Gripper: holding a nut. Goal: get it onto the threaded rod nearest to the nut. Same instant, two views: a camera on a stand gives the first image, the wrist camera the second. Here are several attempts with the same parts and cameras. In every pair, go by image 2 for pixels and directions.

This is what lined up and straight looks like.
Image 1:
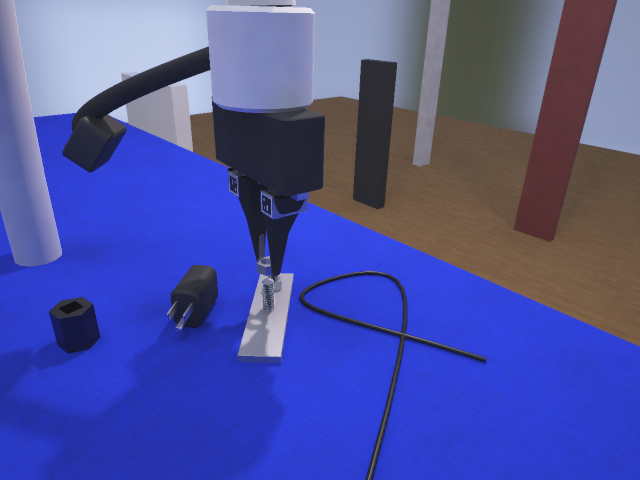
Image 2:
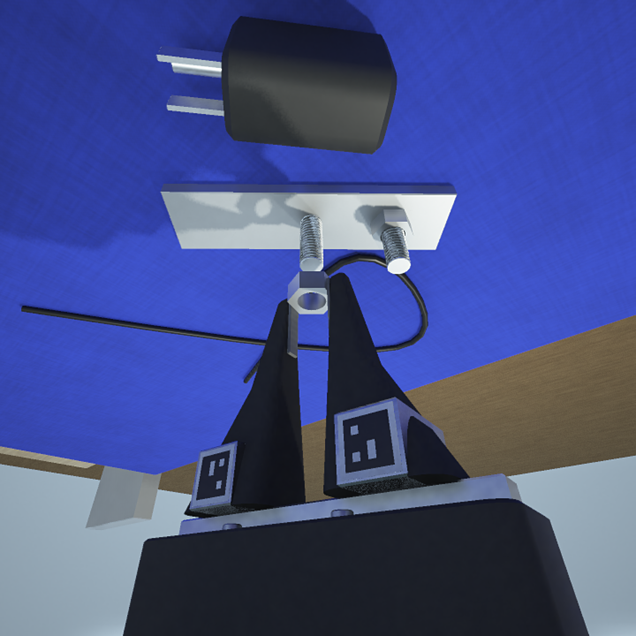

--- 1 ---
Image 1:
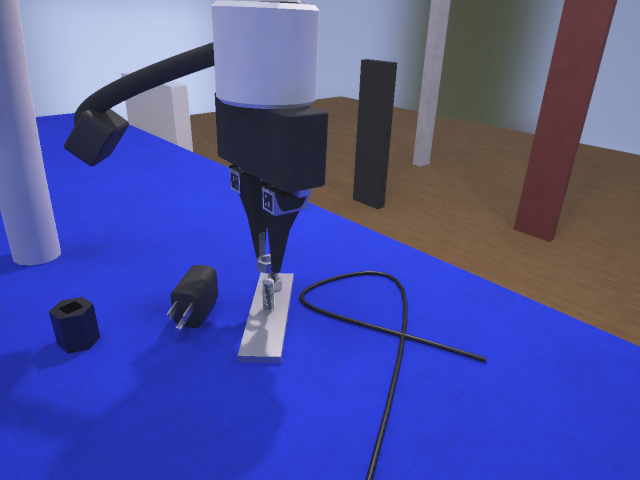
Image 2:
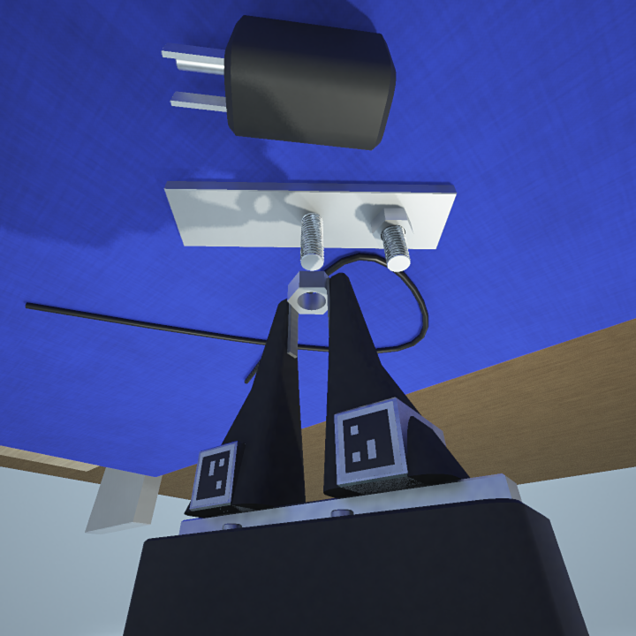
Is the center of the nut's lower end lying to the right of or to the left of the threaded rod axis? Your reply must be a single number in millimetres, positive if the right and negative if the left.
0.0
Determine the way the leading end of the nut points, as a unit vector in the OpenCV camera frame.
[0.00, -0.79, 0.61]

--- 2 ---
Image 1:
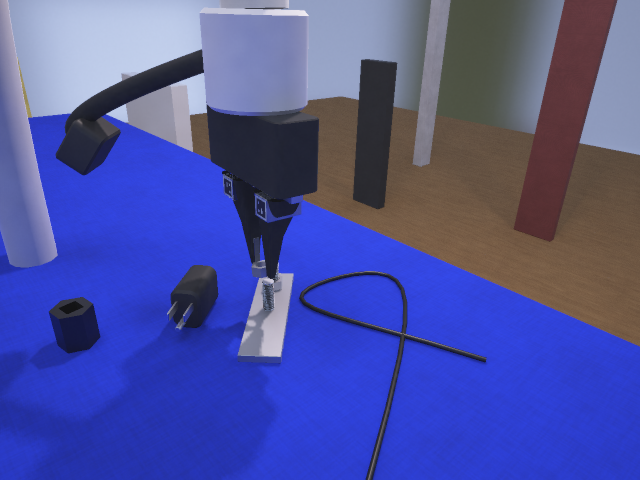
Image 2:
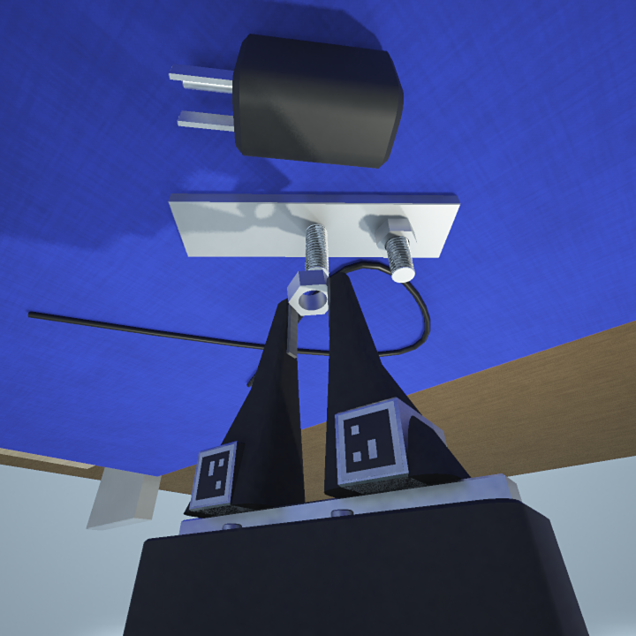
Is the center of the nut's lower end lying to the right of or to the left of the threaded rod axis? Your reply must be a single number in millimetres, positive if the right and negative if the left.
-2.8
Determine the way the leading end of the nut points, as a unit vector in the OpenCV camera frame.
[-0.11, -0.73, 0.68]

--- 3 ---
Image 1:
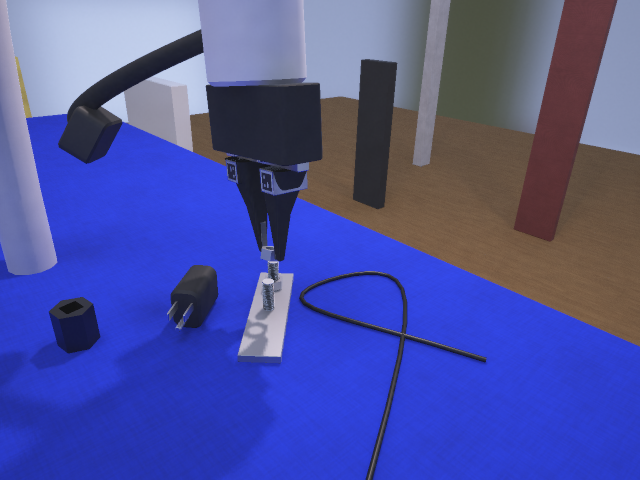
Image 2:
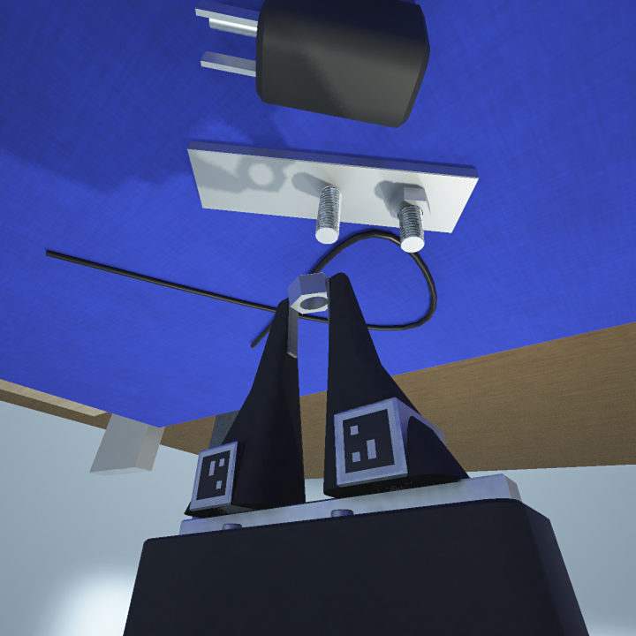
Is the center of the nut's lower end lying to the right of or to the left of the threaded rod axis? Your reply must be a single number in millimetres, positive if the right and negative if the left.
-4.4
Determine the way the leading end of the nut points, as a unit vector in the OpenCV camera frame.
[-0.16, -0.89, 0.42]
